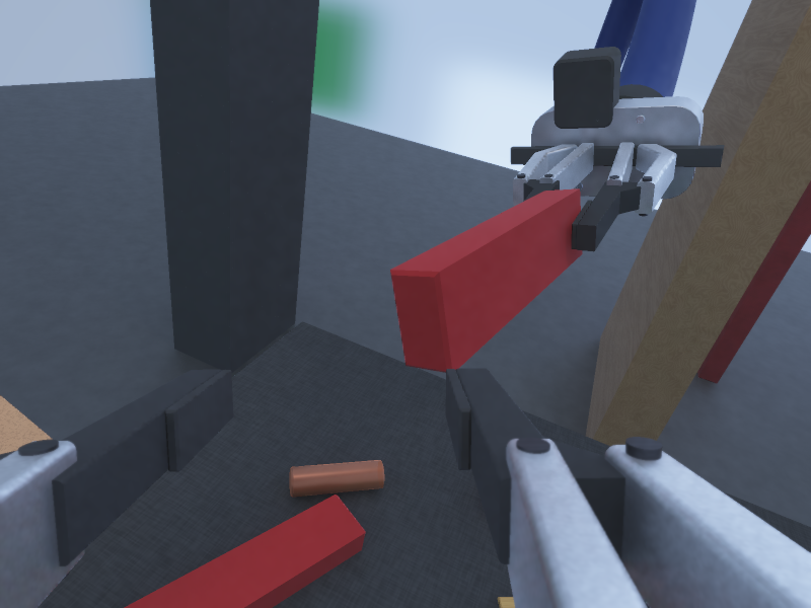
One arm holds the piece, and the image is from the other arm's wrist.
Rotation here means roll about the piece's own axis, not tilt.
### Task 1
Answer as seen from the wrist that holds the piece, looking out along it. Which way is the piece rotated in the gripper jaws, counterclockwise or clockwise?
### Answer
Clockwise
